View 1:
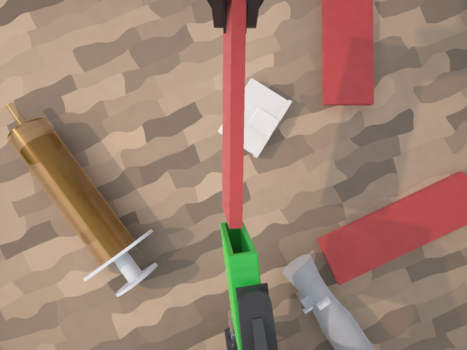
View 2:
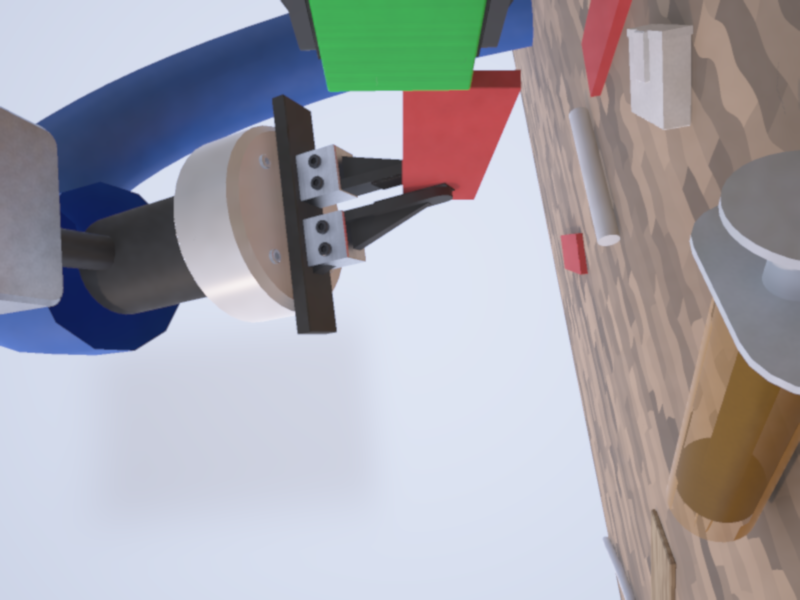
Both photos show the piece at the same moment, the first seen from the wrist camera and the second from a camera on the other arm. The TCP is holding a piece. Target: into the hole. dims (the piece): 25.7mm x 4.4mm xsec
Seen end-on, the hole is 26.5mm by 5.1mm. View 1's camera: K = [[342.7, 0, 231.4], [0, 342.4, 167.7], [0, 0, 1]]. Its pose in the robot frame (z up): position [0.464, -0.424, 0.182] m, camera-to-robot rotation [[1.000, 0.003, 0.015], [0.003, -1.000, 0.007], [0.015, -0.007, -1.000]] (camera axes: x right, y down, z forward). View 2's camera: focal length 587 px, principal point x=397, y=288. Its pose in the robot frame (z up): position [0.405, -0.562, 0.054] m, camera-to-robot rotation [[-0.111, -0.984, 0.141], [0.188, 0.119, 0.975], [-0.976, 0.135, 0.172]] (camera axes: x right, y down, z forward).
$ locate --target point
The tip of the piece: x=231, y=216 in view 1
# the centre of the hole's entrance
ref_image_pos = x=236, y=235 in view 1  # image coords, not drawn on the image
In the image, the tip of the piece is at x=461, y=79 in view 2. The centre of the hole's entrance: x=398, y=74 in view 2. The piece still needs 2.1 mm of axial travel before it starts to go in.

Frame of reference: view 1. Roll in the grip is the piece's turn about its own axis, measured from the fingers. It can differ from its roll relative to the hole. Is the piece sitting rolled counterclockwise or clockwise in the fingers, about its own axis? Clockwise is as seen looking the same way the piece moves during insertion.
Counterclockwise
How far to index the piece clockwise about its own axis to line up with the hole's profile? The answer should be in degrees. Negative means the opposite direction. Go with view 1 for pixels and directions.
0
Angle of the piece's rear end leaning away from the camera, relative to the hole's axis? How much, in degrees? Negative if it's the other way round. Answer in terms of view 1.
1
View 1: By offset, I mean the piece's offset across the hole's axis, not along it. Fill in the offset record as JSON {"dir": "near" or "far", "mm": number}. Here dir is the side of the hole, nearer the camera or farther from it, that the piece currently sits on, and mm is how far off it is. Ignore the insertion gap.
{"dir": "far", "mm": 14}
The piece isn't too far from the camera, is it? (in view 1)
Yes, it is.
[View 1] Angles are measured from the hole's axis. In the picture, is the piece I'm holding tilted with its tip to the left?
Yes
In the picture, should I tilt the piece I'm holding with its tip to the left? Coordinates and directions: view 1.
No
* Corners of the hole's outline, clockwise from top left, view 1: x=224, y=223, x=238, y=221, x=250, y=251, x=233, y=253
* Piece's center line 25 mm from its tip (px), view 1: x=231, y=148
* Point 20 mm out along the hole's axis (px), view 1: x=229, y=176
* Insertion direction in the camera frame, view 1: [0.11, 0.98, 0.19]
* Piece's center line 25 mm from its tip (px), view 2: x=452, y=126
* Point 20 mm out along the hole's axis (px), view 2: x=399, y=124
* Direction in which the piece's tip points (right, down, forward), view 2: [-0.01, -0.14, -0.99]
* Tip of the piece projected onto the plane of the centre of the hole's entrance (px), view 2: x=462, y=73
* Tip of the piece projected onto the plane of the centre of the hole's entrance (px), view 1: x=231, y=222
